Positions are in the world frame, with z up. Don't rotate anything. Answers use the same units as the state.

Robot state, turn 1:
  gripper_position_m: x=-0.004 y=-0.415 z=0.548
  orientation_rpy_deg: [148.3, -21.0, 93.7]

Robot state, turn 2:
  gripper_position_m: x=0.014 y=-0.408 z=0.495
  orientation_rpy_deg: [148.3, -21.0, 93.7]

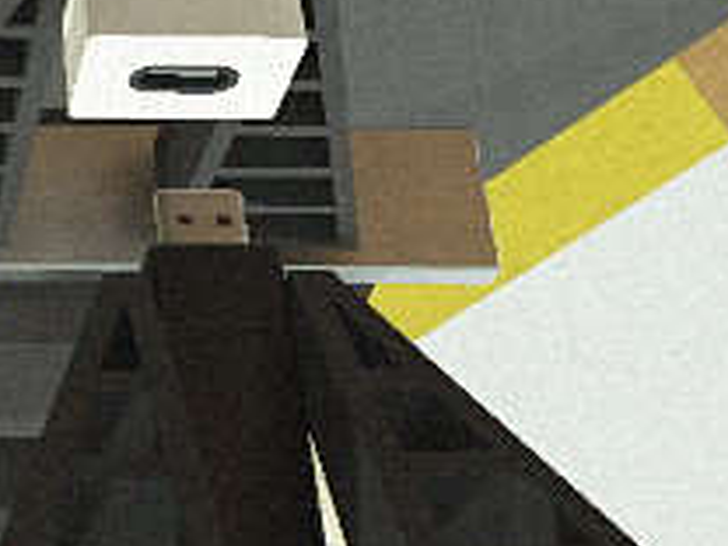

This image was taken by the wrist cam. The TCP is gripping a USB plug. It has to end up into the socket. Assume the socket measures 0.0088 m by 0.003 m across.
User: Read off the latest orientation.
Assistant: [148.3, -21.0, 93.7]
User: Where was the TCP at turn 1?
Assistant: x=-0.004 y=-0.415 z=0.548
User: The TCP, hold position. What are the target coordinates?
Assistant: x=0.014 y=-0.408 z=0.495
